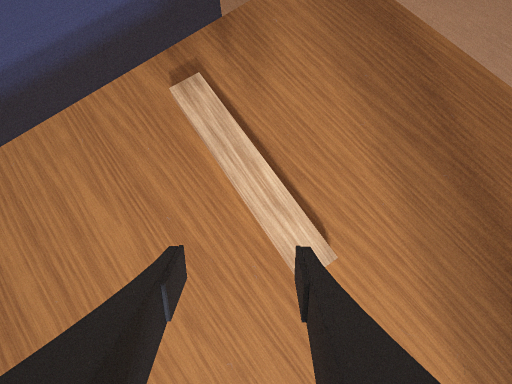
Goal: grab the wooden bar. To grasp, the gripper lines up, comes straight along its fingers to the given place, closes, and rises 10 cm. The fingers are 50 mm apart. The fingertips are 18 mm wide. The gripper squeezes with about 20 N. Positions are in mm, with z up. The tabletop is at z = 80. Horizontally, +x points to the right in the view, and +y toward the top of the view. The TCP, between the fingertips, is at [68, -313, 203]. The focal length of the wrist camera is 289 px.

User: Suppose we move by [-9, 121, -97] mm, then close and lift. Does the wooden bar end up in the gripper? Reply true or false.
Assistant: false
